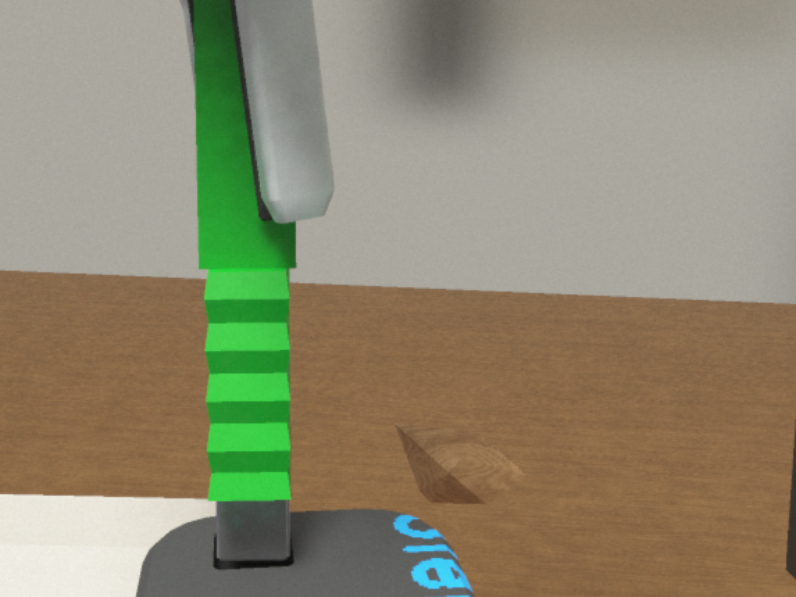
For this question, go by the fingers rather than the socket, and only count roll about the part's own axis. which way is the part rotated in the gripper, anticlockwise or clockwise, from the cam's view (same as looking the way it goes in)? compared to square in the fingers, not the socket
clockwise
